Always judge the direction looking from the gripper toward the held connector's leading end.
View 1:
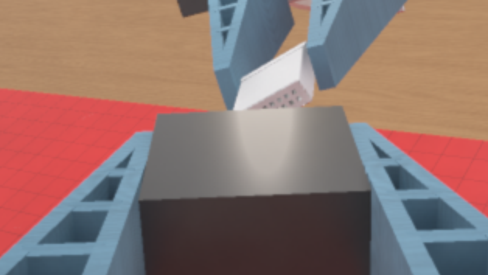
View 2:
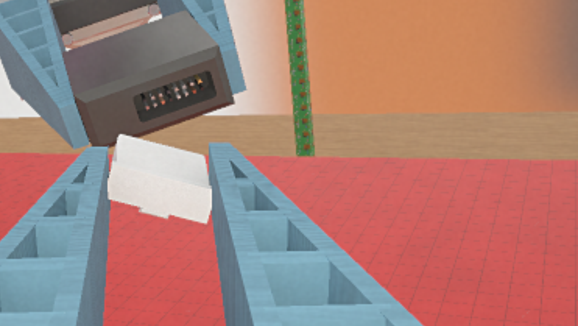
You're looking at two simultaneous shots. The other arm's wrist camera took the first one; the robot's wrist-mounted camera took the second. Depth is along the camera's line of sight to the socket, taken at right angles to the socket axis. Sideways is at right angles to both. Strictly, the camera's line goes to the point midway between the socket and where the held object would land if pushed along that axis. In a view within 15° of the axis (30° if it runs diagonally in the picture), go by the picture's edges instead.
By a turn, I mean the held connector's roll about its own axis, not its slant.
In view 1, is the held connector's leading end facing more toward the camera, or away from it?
Toward
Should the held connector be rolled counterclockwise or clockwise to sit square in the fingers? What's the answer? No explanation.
Counterclockwise
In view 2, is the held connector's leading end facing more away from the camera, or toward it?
Away
